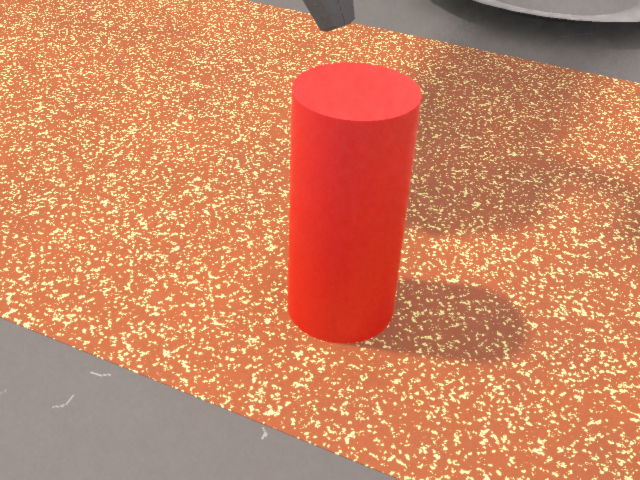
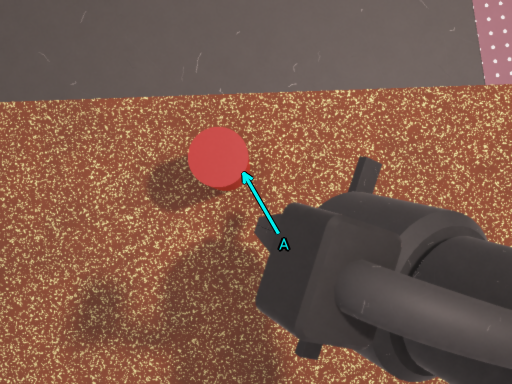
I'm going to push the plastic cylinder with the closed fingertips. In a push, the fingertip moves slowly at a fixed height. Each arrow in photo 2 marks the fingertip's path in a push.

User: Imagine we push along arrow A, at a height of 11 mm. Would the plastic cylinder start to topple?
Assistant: No
